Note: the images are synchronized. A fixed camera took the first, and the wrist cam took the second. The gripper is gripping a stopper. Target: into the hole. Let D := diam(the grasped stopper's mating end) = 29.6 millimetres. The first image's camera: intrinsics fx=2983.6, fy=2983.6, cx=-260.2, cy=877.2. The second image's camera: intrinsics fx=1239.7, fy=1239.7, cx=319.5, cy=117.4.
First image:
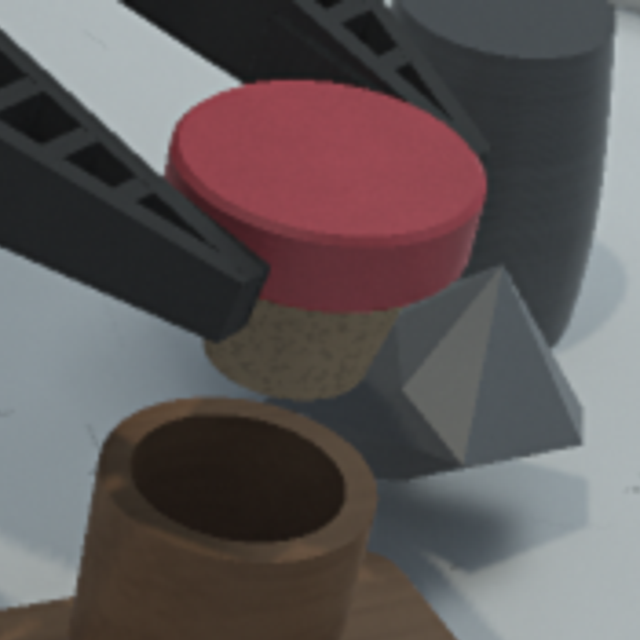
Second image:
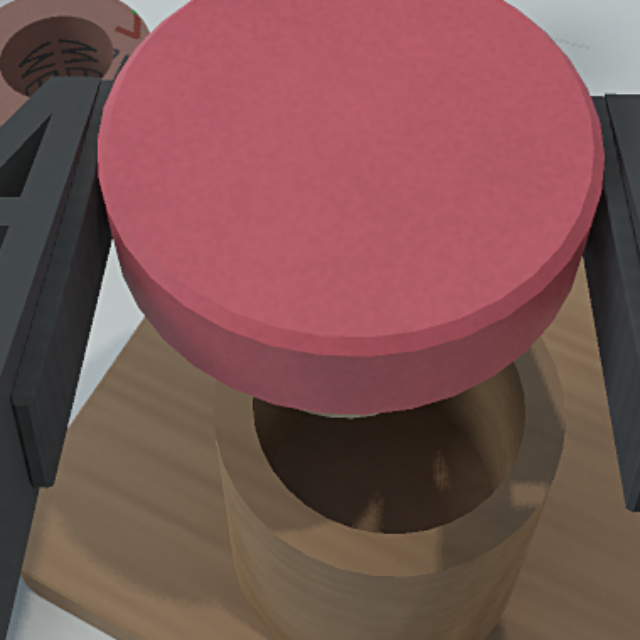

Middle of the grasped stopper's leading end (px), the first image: (285, 353)
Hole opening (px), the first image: (237, 477)
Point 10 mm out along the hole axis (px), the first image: (250, 417)
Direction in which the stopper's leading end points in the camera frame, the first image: [-0.06, 0.72, 0.69]
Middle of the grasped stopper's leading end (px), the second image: (344, 314)
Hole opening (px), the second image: (388, 399)
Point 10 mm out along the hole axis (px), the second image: (393, 356)
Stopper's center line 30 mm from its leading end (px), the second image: (350, 127)
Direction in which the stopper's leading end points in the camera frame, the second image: [0.00, 0.63, 0.77]
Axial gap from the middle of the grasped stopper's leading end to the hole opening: 18.4 mm
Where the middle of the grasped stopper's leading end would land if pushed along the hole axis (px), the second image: (341, 398)
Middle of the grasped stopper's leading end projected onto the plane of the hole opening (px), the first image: (260, 462)
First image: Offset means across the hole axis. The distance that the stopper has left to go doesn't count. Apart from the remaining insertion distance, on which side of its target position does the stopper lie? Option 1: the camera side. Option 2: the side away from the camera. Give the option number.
2
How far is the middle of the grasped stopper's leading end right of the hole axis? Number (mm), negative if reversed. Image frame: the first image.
2.7
